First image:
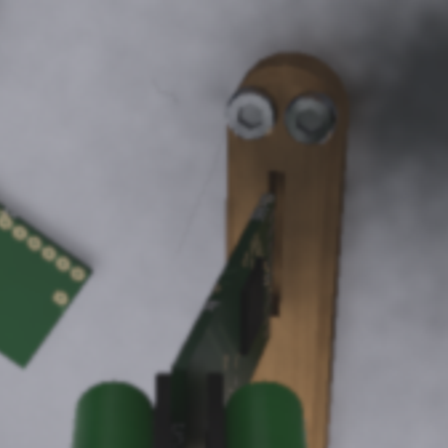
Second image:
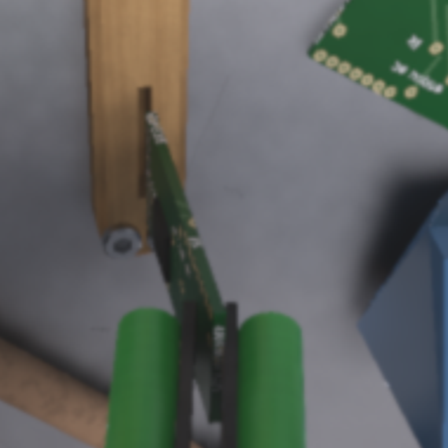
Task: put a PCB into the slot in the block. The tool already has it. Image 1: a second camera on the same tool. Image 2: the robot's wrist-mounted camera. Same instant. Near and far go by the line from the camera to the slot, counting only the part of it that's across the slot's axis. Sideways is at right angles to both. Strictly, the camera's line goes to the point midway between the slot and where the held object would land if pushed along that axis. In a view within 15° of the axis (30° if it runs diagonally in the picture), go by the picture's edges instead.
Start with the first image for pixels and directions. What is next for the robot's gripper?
It's lined up and straight, so push it straight in.
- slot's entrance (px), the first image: (274, 246)
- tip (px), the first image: (267, 266)
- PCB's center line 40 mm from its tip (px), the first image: (189, 429)
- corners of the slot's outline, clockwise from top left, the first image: (268, 170), (285, 172), (280, 318), (263, 316)
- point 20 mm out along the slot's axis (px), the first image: (241, 316)
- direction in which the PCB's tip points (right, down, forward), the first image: [0.25, -0.54, 0.81]
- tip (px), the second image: (150, 167)
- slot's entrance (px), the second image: (145, 144)
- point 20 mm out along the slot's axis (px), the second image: (170, 223)
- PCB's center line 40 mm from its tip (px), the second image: (209, 346)
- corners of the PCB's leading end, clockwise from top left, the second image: (145, 111), (155, 110), (155, 219), (145, 220)
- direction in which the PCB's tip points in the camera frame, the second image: [-0.22, -0.69, 0.69]
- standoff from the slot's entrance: 6 mm
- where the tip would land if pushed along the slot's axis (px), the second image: (143, 144)
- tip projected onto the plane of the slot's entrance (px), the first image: (276, 246)
